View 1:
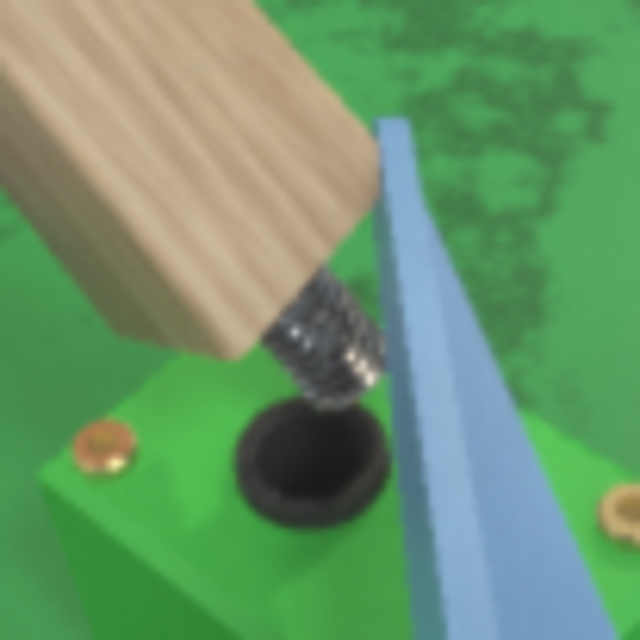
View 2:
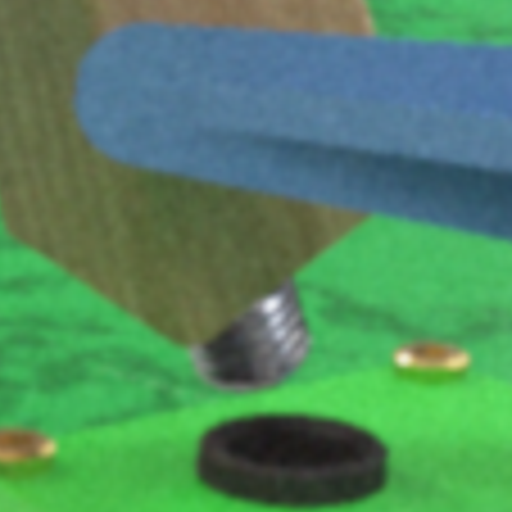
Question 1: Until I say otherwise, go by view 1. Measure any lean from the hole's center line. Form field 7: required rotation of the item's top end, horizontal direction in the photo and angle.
Right, 25.7°

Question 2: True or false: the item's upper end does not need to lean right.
false

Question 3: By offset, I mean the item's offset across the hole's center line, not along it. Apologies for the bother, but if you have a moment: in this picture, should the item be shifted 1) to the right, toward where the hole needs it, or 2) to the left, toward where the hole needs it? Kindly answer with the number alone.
2

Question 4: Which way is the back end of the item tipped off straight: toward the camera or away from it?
The back end is tipped away from the camera.

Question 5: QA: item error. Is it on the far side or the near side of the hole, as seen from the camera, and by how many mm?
Far side, 3.3 mm

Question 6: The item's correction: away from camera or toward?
Toward the camera.
